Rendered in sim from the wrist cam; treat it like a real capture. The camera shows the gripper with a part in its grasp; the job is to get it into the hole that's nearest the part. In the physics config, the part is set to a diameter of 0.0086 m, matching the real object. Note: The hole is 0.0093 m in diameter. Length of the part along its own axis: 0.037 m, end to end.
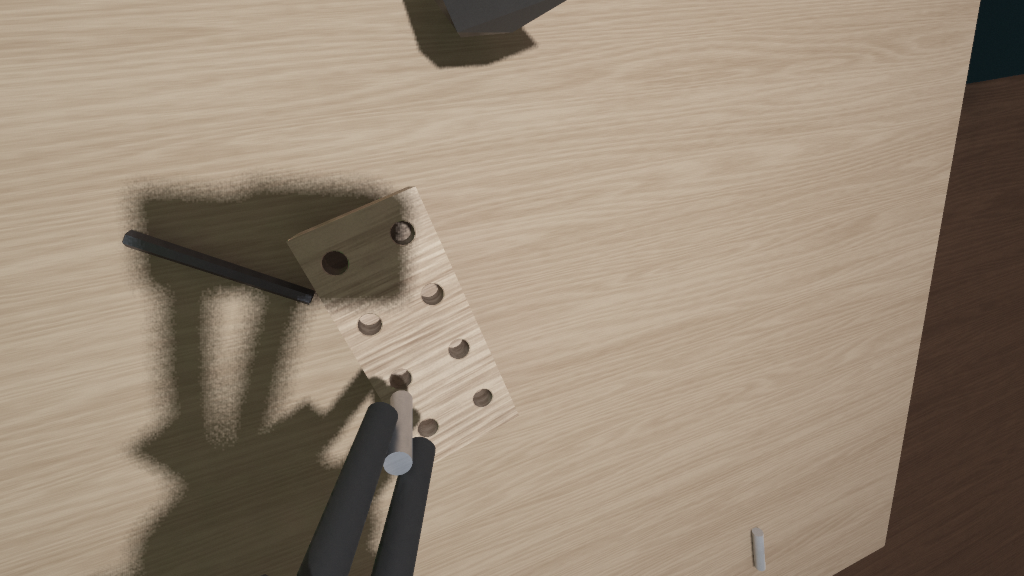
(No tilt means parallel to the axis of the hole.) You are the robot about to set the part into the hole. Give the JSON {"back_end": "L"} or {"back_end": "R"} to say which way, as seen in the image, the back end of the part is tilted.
{"back_end": "L"}

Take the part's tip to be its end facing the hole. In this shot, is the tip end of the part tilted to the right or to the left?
It's tilted to the right.

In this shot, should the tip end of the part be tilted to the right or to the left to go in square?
It should be tilted to the left.

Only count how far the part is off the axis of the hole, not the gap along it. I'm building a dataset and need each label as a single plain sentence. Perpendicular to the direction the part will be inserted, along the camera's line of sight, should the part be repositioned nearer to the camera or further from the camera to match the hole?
It should be repositioned nearer to the camera.

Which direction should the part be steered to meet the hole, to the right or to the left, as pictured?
It should be steered to the right.

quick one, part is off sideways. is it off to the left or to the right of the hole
to the left

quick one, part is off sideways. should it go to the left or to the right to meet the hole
to the right
